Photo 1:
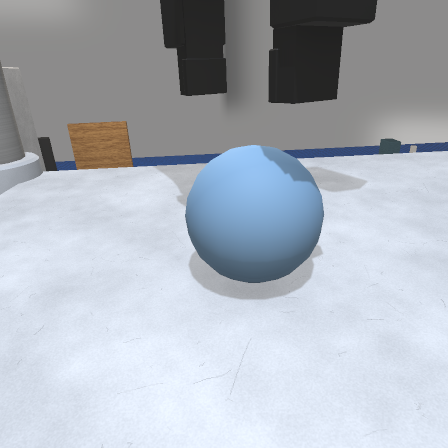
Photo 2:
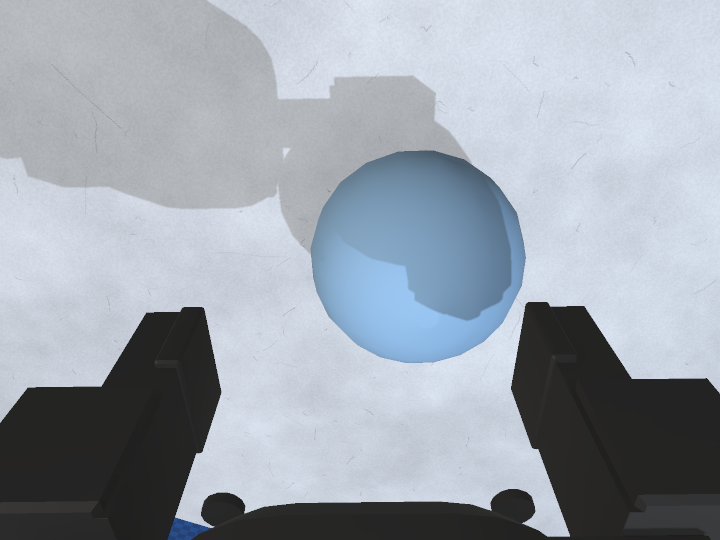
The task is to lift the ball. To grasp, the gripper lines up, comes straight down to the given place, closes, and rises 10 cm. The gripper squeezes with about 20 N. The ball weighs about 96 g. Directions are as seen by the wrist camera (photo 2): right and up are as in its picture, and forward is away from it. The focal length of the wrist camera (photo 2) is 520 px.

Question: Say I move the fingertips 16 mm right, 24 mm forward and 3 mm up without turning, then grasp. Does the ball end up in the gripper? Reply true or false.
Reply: false
